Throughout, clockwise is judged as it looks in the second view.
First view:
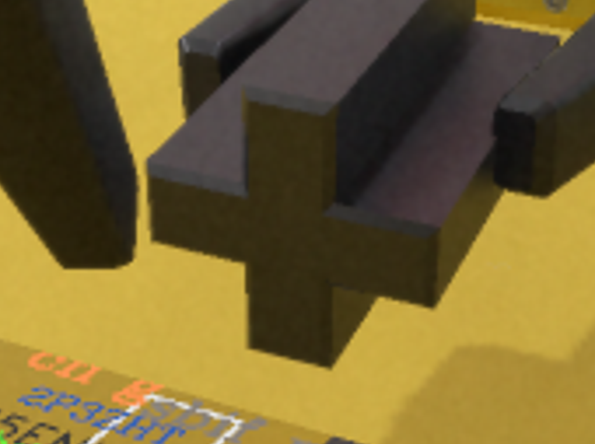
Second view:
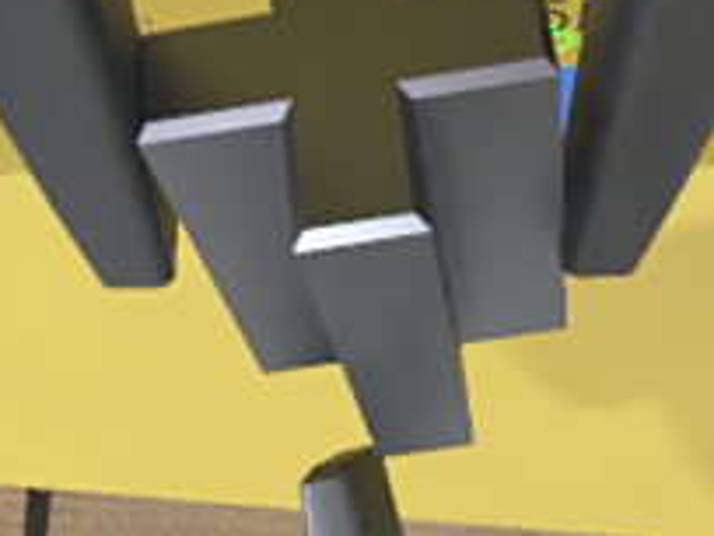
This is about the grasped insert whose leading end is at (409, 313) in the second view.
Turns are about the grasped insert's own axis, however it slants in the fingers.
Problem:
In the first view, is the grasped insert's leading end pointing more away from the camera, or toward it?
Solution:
toward

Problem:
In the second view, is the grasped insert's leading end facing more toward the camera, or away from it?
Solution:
away

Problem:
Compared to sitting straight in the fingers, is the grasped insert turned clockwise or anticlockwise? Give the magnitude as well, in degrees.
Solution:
anticlockwise, 5°
